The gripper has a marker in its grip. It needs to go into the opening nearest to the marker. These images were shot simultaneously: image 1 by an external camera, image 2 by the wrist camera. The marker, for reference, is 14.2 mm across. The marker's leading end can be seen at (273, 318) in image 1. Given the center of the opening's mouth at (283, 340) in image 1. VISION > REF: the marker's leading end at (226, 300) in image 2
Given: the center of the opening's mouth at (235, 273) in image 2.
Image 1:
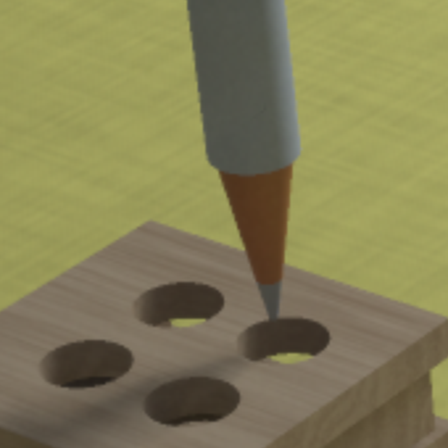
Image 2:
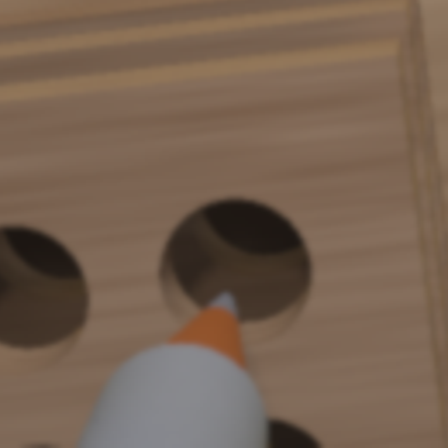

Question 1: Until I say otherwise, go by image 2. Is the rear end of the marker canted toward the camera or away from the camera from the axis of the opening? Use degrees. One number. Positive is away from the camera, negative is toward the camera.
0
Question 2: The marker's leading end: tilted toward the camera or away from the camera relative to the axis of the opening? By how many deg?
0 degrees
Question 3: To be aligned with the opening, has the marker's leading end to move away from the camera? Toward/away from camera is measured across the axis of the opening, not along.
no
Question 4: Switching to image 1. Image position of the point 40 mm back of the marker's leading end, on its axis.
(245, 82)
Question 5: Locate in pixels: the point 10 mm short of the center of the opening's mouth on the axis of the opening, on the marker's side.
(276, 284)
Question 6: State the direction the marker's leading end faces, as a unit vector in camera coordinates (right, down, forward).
[0.03, 0.79, 0.61]
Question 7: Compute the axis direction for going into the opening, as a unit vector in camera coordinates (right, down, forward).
[0.03, 0.79, 0.61]
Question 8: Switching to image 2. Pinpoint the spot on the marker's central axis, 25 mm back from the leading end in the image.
(186, 412)
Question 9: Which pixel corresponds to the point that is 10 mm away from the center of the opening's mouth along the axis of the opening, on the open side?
(221, 312)
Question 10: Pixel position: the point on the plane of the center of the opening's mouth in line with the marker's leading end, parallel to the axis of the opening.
(232, 284)
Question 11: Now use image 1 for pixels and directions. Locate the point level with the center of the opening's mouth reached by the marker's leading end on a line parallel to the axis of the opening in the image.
(276, 342)
